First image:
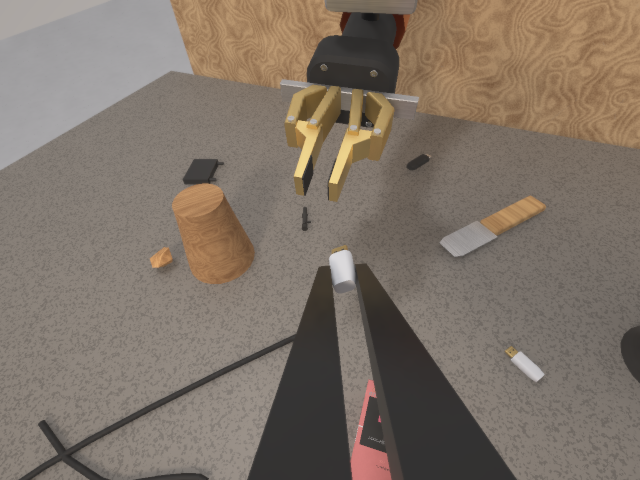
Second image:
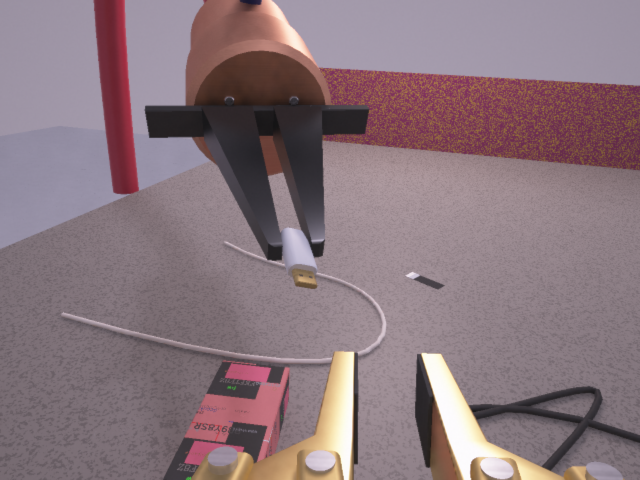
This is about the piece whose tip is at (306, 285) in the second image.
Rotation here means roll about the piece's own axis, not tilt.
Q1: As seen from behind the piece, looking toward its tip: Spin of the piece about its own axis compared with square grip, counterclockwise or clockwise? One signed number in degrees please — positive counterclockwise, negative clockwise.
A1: 19
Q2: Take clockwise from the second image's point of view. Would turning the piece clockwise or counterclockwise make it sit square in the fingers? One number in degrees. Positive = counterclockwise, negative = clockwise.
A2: 19
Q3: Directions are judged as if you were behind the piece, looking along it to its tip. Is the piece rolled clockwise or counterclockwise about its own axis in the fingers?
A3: counterclockwise
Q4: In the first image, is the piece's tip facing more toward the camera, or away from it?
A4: away
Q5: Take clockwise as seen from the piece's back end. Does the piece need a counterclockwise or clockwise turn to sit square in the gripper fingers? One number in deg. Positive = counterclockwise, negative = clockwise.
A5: -19
